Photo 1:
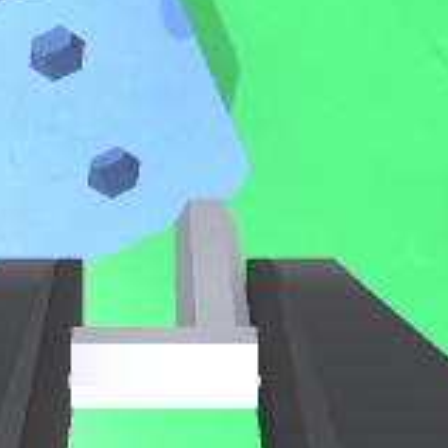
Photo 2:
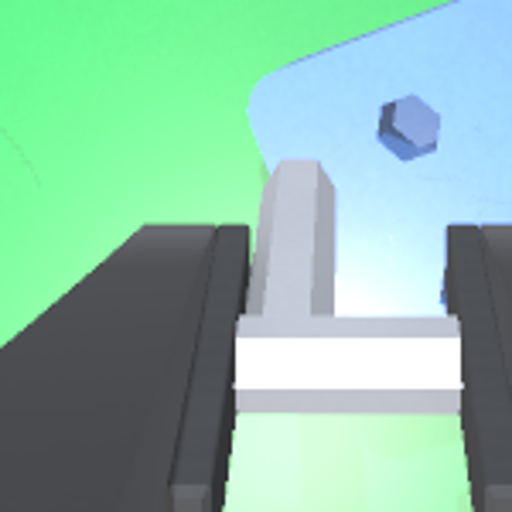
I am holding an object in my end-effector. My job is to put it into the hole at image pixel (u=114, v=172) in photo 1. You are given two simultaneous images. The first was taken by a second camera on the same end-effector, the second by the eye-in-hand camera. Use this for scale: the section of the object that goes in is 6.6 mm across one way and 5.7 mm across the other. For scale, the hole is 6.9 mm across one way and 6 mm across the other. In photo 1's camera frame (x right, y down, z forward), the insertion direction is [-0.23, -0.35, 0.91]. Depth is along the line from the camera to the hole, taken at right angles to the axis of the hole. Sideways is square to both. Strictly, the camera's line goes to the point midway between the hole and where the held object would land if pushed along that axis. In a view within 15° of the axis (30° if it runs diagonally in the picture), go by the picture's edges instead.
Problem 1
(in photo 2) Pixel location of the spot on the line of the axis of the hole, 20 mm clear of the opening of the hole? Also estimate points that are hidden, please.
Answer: (363, 168)
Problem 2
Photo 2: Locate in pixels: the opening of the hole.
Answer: (408, 128)
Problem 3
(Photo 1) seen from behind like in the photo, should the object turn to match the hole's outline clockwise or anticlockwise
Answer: anticlockwise
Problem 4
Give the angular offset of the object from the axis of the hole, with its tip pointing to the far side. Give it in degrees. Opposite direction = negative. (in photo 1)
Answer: +13
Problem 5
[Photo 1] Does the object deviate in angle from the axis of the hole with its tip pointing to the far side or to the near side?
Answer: Far side
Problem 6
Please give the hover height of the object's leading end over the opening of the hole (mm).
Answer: 18
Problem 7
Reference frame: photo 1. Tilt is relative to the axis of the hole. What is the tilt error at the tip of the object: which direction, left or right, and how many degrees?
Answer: Right, 9°
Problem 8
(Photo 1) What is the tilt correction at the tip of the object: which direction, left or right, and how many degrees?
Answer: Left, 9°
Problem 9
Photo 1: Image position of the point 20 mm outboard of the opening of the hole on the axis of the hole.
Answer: (151, 257)
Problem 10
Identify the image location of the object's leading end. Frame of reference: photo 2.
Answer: (299, 188)
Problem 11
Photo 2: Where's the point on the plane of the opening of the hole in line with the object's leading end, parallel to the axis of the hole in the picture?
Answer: (347, 150)
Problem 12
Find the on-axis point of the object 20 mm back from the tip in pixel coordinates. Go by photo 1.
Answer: (210, 299)
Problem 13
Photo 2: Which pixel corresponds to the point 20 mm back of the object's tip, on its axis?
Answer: (292, 282)
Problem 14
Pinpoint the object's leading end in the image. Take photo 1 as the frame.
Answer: (204, 222)
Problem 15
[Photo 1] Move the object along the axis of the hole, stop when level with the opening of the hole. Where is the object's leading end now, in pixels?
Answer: (165, 148)
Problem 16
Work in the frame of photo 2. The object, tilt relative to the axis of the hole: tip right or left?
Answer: Left
